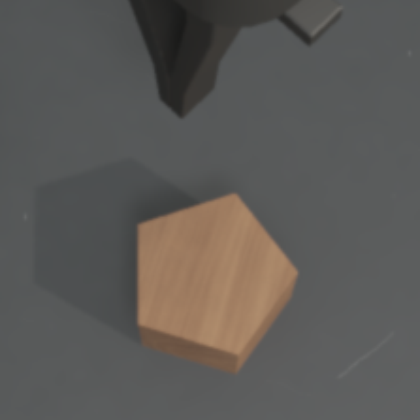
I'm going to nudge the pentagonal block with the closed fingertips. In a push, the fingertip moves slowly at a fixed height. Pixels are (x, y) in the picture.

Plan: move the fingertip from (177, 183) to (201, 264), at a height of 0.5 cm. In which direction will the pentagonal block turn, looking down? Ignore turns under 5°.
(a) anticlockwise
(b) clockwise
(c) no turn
c
